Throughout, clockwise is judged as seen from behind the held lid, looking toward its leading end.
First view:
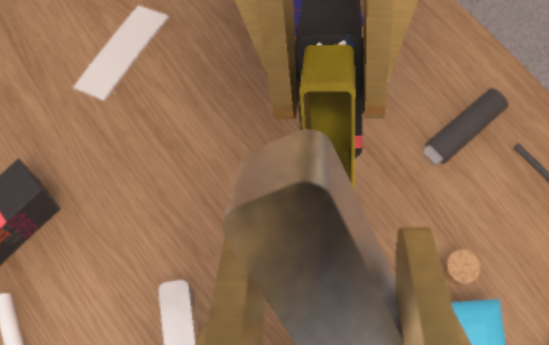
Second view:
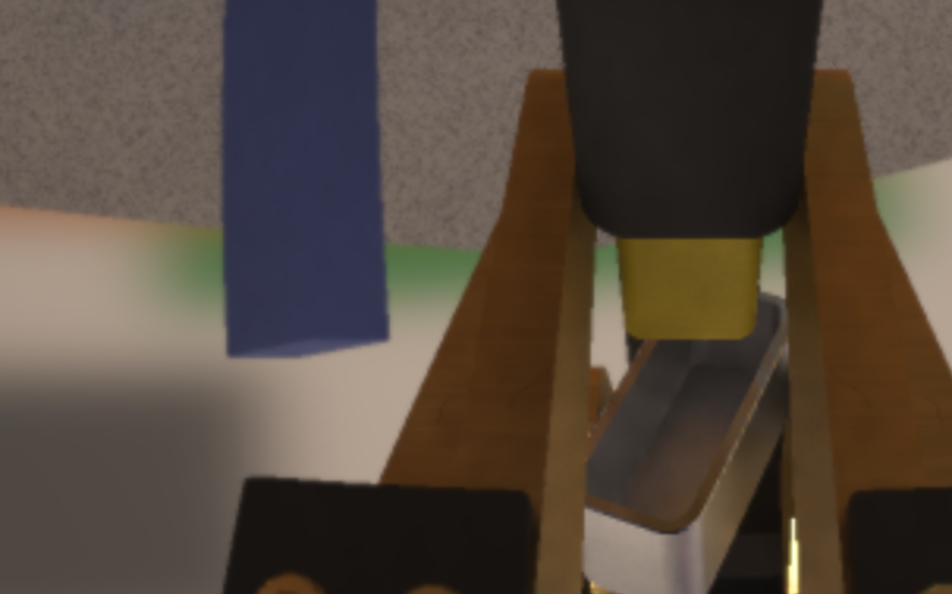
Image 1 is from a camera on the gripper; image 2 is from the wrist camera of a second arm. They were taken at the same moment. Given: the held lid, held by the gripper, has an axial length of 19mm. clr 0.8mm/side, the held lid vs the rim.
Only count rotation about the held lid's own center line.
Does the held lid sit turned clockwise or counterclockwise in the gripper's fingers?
counterclockwise
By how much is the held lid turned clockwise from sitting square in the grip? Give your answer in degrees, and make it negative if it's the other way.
-22
